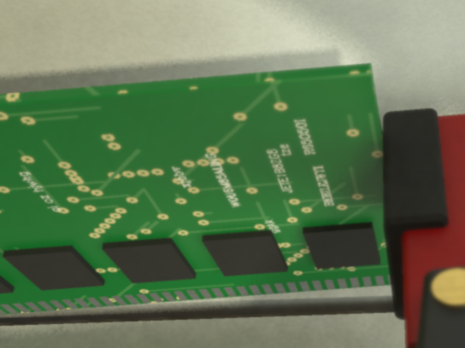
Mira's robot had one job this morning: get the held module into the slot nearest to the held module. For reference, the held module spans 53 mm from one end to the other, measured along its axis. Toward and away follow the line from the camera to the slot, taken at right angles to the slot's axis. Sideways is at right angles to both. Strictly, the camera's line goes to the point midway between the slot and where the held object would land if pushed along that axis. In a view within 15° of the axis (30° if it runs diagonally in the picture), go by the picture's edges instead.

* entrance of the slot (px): x=188, y=310
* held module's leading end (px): x=182, y=296
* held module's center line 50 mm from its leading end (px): x=37, y=112
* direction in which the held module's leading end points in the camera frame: [0.06, 0.48, 0.88]
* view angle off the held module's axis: 30.3 deg
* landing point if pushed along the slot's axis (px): x=189, y=310
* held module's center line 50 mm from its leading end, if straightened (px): x=86, y=103

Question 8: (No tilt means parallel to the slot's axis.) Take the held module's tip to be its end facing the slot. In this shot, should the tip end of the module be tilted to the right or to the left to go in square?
It should be tilted to the left.

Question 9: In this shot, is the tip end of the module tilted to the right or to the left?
It's tilted to the right.

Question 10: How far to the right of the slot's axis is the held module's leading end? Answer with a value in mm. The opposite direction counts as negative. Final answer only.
0.2

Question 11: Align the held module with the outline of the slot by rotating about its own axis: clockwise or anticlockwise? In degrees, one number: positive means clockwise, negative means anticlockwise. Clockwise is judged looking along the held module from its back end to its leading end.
0.0

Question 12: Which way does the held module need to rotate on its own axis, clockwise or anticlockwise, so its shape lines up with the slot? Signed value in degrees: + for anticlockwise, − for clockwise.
0.0
